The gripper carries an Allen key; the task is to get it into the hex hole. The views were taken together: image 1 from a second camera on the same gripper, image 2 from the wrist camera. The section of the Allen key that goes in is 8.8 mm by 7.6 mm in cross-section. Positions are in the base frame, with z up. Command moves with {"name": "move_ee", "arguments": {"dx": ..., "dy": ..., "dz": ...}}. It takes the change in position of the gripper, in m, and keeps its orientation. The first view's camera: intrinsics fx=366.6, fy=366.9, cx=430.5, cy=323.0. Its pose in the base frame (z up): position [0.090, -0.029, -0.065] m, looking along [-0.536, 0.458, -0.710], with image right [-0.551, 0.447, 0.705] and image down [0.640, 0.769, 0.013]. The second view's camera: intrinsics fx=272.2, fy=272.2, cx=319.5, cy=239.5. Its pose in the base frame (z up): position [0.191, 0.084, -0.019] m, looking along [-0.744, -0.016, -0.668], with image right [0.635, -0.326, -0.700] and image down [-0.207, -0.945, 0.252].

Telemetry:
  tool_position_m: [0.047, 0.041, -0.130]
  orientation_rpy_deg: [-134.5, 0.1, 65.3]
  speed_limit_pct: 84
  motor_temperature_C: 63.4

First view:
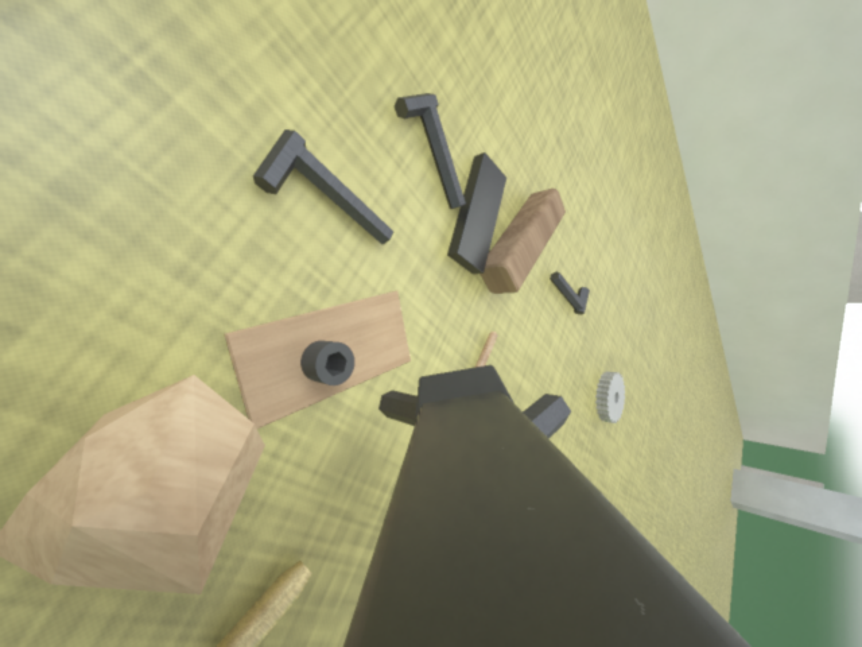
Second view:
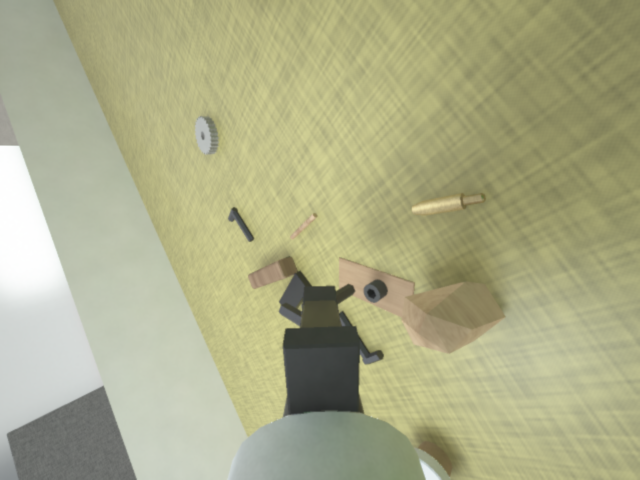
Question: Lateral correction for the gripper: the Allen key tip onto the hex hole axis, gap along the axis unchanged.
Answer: {"name": "move_ee", "arguments": {"dx": -0.003, "dy": -0.013, "dz": 0.000}}

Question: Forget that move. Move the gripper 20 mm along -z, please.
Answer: {"name": "move_ee", "arguments": {"dx": 0.000, "dy": 0.000, "dz": -0.020}}
